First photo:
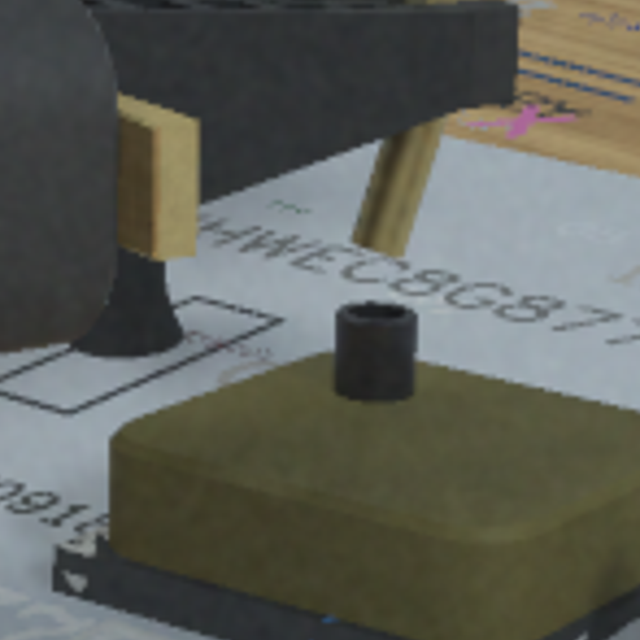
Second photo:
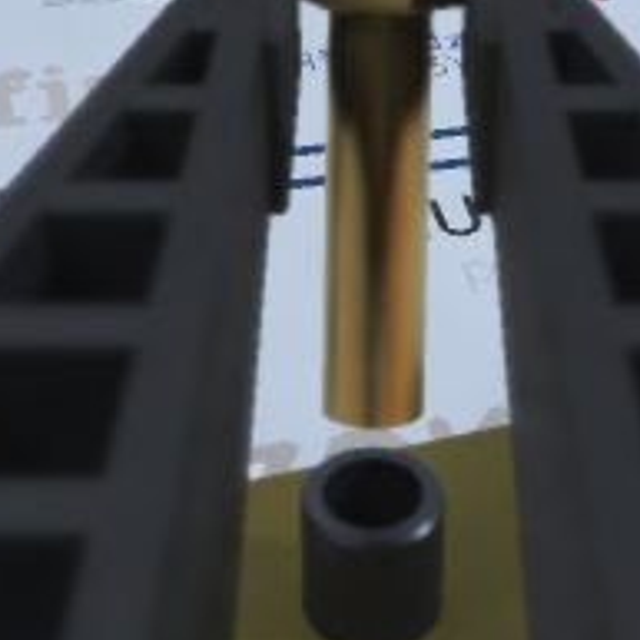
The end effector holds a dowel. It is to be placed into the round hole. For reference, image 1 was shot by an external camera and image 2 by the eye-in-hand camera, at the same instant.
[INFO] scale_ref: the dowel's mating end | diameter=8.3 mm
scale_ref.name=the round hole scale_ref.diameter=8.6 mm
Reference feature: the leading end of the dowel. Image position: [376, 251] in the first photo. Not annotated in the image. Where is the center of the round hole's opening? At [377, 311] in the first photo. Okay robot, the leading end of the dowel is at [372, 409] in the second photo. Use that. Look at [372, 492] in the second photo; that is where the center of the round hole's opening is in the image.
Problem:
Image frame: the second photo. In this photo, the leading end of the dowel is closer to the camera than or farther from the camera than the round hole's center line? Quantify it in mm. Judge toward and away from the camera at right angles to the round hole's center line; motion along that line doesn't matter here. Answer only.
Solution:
closer, 0.6 mm
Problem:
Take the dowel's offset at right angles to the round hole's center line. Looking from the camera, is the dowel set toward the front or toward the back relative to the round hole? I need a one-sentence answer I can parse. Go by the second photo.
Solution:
It is set toward the front.
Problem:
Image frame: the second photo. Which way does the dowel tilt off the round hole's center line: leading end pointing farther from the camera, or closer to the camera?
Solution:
closer
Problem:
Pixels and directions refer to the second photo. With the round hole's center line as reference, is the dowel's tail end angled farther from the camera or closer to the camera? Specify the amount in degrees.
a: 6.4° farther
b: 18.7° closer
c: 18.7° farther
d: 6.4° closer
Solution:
c
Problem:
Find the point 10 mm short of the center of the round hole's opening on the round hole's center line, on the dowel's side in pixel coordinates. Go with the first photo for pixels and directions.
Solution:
[379, 246]
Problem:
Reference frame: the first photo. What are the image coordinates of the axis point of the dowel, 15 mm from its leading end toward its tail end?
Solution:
[407, 153]
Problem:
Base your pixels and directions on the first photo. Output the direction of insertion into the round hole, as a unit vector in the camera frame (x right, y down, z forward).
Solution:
[-0.06, 0.95, 0.29]
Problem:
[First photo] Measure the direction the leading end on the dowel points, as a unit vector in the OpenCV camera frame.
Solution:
[-0.31, 0.95, 0.08]
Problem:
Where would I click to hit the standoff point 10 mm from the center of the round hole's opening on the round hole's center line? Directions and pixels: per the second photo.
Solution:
[372, 398]
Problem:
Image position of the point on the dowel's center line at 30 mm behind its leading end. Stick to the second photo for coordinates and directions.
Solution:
[380, 43]
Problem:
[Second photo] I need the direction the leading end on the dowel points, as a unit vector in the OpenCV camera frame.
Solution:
[-0.02, 0.99, 0.15]
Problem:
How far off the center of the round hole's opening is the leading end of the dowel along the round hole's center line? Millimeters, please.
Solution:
9.3 mm
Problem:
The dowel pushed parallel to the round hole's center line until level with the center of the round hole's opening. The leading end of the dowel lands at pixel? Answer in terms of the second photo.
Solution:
[373, 497]
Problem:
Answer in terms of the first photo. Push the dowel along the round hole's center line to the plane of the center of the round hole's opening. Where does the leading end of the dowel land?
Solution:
[373, 312]
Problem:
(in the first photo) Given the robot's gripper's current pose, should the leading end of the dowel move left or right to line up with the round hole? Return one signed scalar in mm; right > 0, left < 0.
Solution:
0.4
